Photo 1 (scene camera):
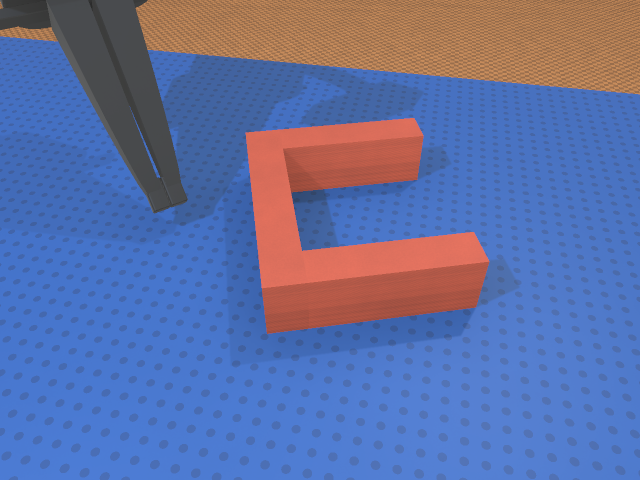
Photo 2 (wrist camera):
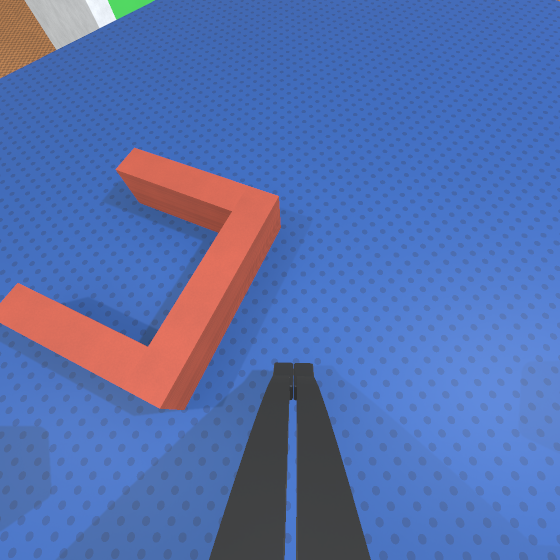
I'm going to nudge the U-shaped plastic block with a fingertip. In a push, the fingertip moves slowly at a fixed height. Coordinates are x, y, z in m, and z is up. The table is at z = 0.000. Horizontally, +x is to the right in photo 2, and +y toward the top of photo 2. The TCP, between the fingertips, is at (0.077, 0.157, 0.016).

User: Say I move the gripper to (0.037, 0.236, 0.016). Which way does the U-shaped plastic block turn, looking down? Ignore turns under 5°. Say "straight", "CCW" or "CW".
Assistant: CCW

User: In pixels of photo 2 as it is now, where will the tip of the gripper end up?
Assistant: (229, 242)

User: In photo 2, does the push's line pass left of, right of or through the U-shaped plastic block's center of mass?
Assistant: Right of it

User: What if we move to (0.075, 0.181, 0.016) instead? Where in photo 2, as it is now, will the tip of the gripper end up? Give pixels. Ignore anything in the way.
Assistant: (289, 325)

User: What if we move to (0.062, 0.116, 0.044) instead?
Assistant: (259, 469)
